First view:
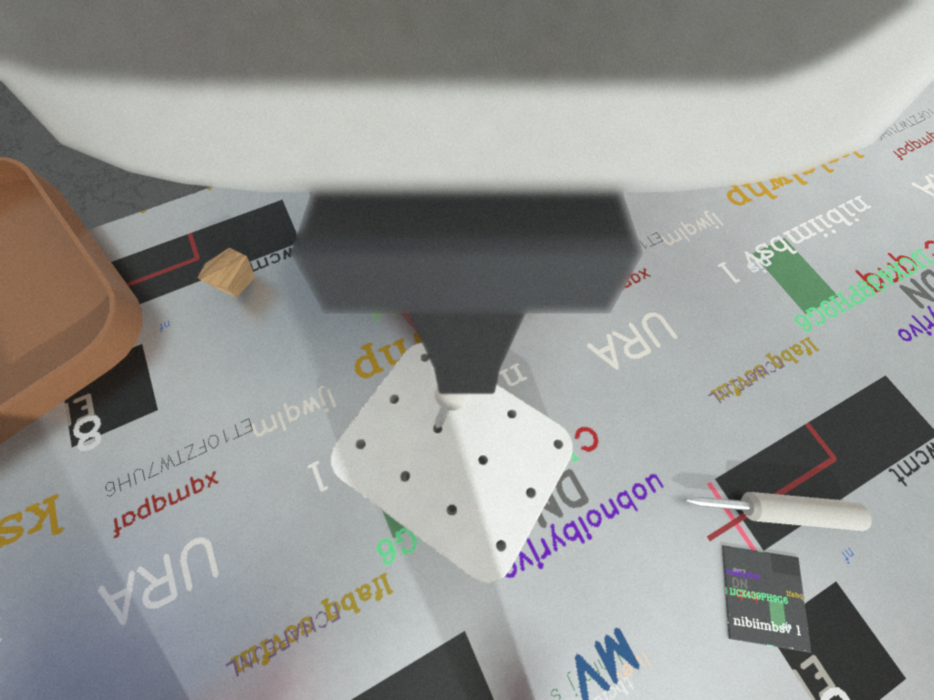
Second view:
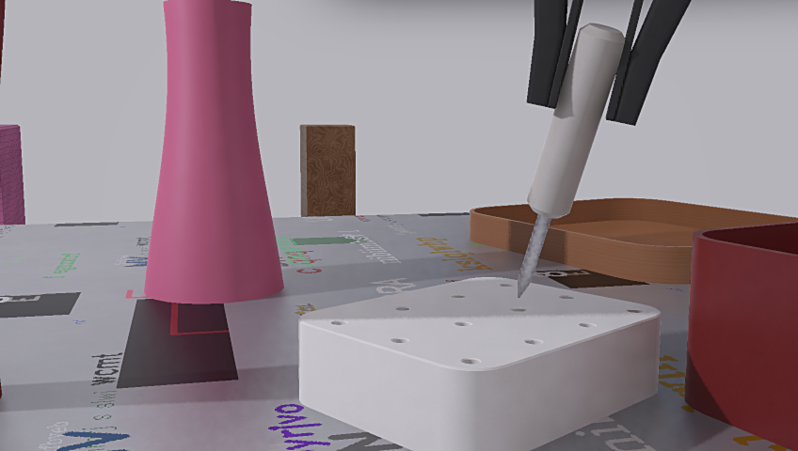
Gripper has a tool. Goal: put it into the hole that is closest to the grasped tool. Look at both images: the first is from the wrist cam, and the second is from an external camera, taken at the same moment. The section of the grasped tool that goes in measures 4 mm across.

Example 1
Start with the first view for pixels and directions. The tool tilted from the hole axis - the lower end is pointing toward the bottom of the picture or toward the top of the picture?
down
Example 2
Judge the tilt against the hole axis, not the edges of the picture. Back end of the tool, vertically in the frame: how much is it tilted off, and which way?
16°, up
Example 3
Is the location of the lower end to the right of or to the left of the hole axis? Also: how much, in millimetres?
0 mm
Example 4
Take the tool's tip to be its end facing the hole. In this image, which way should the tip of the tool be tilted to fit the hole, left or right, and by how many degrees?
Right, 13 degrees
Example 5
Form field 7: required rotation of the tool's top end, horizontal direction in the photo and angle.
Left, 13°
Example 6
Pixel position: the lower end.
(436,427)
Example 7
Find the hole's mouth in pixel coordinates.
(437,428)
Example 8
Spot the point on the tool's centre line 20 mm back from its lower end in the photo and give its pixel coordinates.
(445,408)
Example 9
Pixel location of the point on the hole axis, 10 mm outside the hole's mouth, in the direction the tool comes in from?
(436,425)
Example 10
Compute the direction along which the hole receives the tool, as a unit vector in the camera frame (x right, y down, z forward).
[-0.02, 0.33, 0.94]
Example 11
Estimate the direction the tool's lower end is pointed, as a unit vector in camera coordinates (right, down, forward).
[-0.24, 0.56, 0.79]
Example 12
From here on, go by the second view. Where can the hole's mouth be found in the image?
(518,309)
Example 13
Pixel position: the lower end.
(518,297)
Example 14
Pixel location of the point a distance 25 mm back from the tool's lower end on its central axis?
(542,224)
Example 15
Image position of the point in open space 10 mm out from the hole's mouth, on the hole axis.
(519,277)
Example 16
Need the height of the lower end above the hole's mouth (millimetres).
4
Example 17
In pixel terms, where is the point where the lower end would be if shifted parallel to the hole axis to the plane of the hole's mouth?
(518,309)
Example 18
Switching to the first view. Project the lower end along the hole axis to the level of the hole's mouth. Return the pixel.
(437,428)
